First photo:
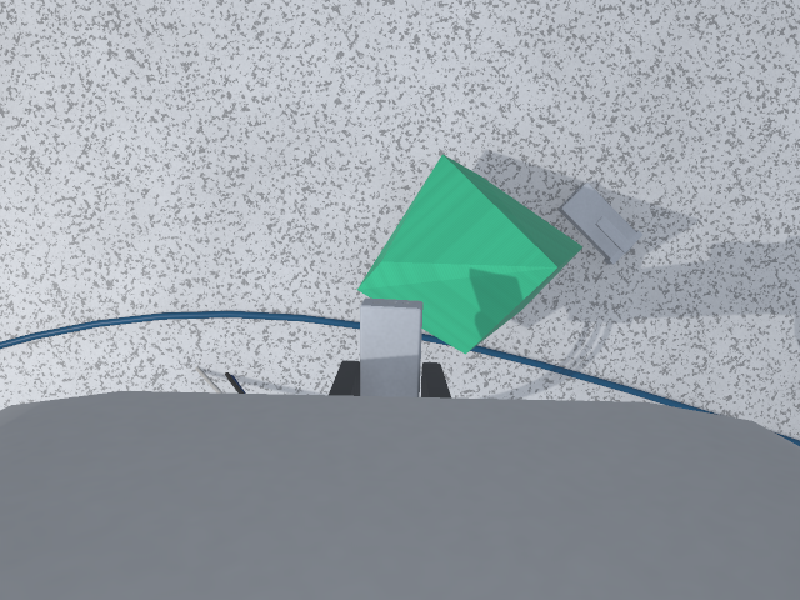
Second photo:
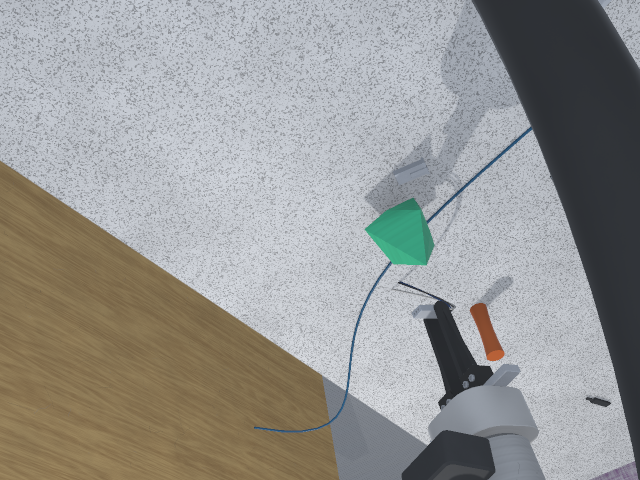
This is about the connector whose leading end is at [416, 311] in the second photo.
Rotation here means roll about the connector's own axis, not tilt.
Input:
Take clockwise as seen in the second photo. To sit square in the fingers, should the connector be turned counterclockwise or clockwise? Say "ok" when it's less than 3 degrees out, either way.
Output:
Counterclockwise
